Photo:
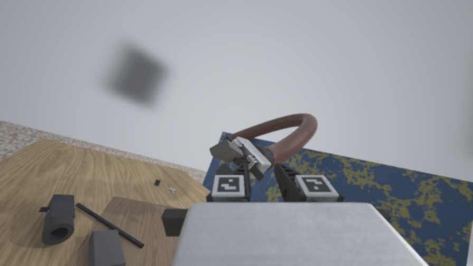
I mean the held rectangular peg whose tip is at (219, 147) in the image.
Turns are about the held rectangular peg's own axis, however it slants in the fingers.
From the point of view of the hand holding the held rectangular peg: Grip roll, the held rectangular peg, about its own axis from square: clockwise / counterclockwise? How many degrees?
Counterclockwise, 17 degrees

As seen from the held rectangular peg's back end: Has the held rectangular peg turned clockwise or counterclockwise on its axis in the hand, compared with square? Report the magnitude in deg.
Counterclockwise, 17 degrees

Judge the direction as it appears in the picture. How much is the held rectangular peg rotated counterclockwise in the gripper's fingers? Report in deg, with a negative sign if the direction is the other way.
-17

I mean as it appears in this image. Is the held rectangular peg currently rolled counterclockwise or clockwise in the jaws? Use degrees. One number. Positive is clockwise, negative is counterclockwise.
17
